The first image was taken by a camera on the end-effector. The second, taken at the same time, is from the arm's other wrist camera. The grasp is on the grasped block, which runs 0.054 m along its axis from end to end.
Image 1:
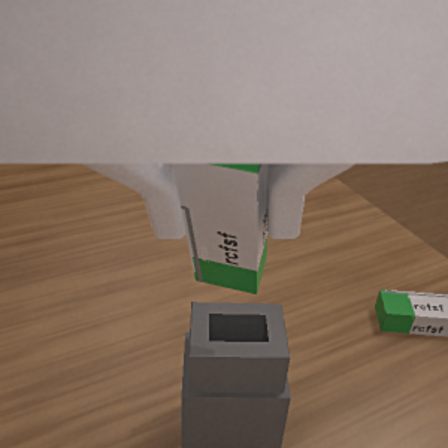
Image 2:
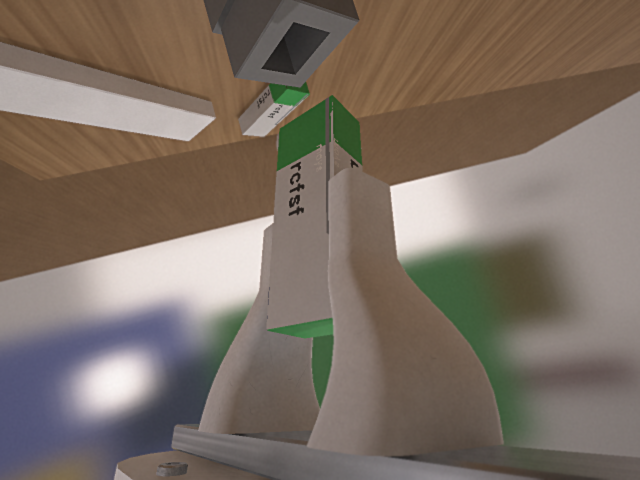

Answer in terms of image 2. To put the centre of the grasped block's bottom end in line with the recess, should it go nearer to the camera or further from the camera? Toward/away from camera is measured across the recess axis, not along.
further
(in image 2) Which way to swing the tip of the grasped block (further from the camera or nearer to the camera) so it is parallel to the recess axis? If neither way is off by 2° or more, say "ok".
nearer
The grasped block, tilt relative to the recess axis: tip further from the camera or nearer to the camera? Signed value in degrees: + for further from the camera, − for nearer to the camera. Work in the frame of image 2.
21
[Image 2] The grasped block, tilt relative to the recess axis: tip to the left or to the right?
right
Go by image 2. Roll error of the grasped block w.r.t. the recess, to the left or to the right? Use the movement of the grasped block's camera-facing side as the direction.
right
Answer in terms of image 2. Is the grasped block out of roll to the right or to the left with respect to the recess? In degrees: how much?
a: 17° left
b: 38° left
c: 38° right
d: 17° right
d
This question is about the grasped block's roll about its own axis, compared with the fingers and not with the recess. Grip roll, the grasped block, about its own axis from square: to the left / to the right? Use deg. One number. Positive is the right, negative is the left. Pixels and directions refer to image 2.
14
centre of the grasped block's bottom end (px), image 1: (231, 270)
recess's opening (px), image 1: (238, 327)
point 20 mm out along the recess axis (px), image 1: (242, 278)
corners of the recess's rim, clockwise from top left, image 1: (209, 313), (265, 314), (269, 342), (209, 341)
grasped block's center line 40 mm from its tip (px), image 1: (224, 184)
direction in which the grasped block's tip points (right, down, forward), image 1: [0.00, 0.50, 0.87]
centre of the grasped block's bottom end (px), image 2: (319, 124)
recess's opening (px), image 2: (294, 51)
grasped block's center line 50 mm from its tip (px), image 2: (318, 311)
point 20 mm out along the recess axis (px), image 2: (313, 114)
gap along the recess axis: 25.4 mm
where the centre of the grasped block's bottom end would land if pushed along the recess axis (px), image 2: (293, 40)
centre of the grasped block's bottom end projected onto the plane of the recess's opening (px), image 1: (226, 333)
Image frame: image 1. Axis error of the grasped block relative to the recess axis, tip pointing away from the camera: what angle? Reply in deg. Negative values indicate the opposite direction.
24
